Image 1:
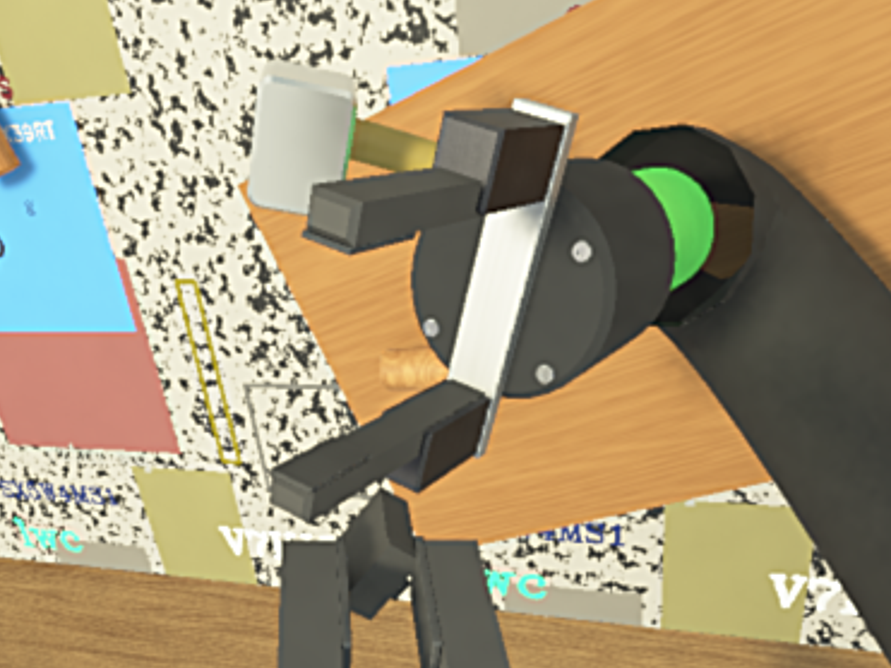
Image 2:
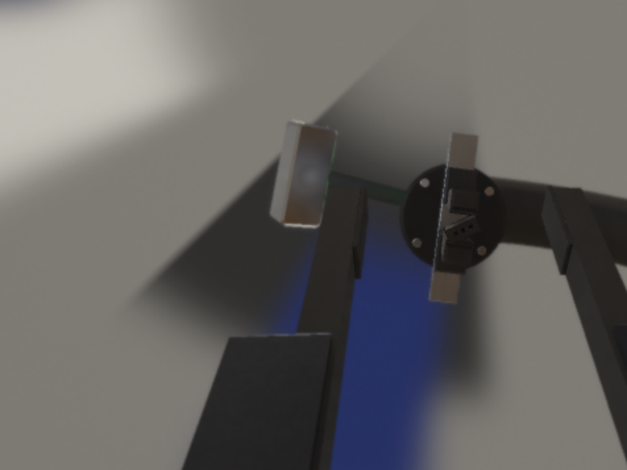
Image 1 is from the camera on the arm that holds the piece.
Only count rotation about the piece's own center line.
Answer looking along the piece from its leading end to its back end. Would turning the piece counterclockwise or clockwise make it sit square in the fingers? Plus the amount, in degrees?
Clockwise, 32 deg

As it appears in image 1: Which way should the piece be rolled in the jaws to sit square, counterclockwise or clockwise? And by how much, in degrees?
Counterclockwise, 32 deg

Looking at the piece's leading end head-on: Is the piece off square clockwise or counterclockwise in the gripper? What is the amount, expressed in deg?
Counterclockwise, 32 deg

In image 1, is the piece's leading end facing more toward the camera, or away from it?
Away

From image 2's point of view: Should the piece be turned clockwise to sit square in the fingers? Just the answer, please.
Yes
